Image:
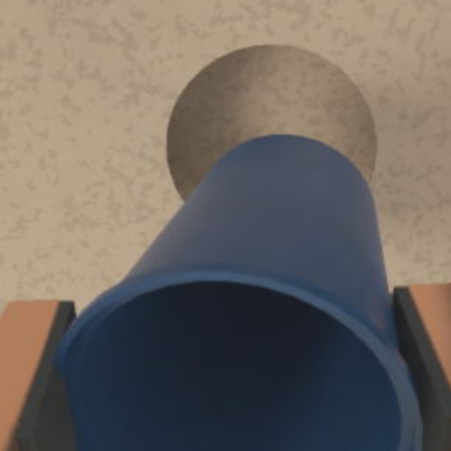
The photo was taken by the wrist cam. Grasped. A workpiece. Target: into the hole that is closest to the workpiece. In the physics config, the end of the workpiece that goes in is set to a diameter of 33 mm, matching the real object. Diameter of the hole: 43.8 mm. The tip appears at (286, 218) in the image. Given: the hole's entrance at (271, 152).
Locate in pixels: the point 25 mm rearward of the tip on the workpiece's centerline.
(267, 292)

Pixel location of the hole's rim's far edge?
(274, 246)

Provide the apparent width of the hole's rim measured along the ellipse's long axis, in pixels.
210

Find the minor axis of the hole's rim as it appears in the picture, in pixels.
201

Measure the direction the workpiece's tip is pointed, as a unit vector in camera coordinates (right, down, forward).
[0.14, -0.57, 0.81]

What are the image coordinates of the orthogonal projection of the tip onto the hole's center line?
(271, 198)

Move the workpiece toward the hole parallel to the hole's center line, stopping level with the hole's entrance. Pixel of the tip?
(284, 171)

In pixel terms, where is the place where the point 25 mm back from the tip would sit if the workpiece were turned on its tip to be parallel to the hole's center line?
(289, 287)

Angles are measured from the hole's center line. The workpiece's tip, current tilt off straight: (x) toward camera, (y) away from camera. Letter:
x

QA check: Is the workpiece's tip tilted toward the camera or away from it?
The tip is tilted 2° toward the camera.

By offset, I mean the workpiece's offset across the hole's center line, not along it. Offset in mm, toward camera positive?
-4.1 mm

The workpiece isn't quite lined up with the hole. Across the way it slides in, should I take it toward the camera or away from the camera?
toward

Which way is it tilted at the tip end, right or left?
right
